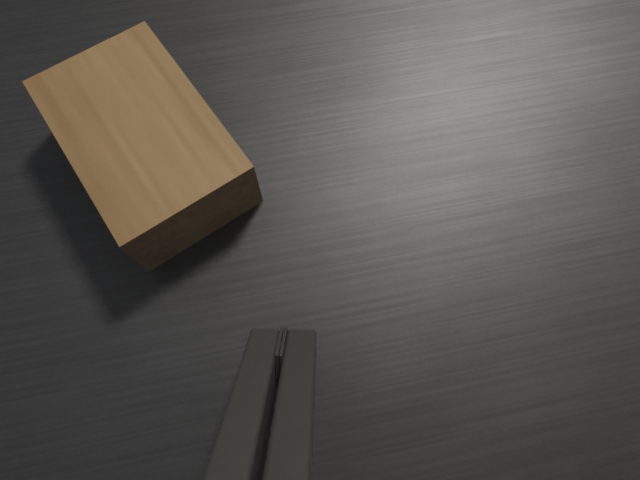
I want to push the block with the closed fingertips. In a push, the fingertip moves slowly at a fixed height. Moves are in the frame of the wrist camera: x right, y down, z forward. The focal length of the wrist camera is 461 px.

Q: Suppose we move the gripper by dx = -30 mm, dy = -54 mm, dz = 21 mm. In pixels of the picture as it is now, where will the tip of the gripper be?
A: [191, 153]

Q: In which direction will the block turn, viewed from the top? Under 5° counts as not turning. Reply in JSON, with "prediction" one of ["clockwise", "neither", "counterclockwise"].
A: {"prediction": "counterclockwise"}

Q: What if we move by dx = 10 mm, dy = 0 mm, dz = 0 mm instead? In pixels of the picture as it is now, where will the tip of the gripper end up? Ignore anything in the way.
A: [323, 344]

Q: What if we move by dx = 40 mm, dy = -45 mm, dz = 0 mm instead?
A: [438, 174]
